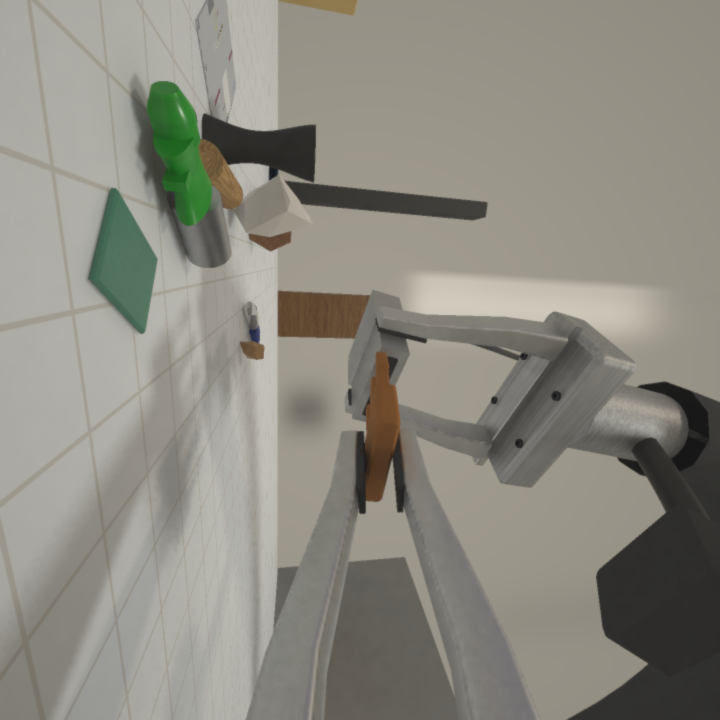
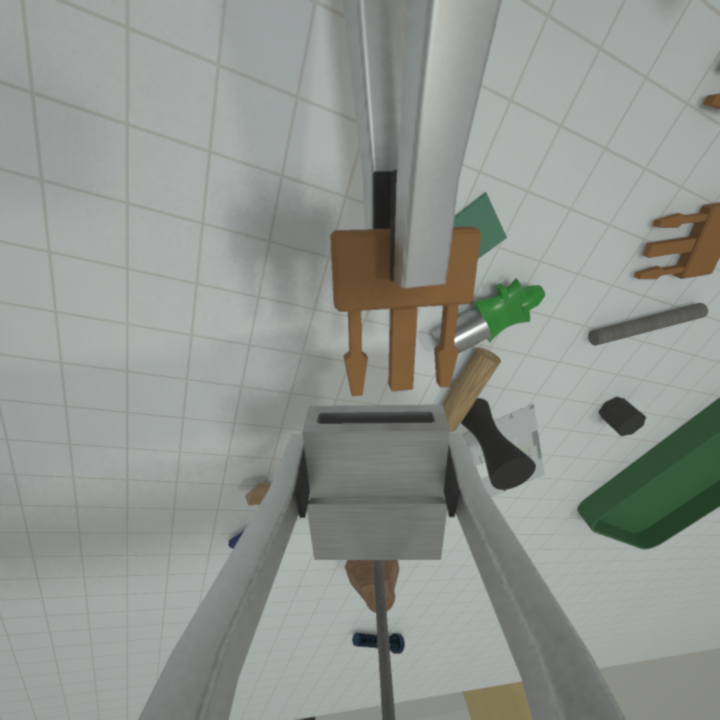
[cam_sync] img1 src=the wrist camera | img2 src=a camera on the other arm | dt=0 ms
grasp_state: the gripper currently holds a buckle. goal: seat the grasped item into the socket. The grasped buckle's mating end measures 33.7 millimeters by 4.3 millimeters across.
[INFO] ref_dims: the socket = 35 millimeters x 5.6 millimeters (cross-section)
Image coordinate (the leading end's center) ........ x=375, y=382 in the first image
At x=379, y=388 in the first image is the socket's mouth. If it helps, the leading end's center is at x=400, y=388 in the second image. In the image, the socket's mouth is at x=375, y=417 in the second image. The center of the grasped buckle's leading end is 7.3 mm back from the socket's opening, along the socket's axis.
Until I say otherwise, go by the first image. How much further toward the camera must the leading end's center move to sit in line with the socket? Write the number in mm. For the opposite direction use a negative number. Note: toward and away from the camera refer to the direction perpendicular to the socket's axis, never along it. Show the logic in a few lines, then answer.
The first image: leading end at x=375, y=382, socket at x=379, y=388
The second image: leading end at x=400, y=388, socket at x=375, y=417
Let g be the gap along the axis, d the offset away from the first image's camera, and s the offset to the right in the first image
s ≈ -1.2 mm
In the first image it looks -2.5 mm out along the axis: 0.61 g + 0.79 d = -2.5
In the second image it looks 8.7 mm out along the axis: 0.8 g - 0.25 d - 0.55 s = 8.7
Solving: g = 7.3 mm, d = -8.8 mm
Answer: -8.8
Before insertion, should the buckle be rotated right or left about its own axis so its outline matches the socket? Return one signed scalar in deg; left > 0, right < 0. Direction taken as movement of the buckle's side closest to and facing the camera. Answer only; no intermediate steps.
-11
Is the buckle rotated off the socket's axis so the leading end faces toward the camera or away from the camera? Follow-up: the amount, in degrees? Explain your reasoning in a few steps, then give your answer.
If it were straight, the buckle would be seen about 37° from end-on
It's seen about 35° from end-on
Its tail end leans 37 - 35 = 2° toward the camera, so its leading end points away from the camera
Answer: Away, 2°
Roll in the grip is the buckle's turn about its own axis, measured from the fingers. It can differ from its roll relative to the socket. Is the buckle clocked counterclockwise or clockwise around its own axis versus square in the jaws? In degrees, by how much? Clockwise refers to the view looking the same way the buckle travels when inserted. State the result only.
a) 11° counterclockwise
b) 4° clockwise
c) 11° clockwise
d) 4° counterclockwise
c
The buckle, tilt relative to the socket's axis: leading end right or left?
Right
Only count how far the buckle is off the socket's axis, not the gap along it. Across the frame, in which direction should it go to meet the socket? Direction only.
right
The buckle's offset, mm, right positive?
-1.2 mm
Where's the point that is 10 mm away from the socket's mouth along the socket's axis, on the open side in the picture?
x=380, y=402
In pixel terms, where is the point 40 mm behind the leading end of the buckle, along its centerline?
x=379, y=453
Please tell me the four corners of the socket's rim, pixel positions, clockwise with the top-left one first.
x=386, y=355, x=399, y=358, x=372, y=417, x=361, y=415
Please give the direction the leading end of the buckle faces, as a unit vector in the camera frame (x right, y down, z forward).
[-0.01, -0.53, 0.85]
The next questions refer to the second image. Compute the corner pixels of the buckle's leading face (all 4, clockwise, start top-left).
x=349, y=389, x=445, y=380, x=450, y=386, x=351, y=396
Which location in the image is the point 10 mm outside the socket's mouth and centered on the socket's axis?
x=375, y=389
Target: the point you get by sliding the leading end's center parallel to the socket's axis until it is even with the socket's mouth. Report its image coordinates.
x=400, y=408
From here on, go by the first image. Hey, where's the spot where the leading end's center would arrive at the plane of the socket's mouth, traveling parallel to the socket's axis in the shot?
x=374, y=372
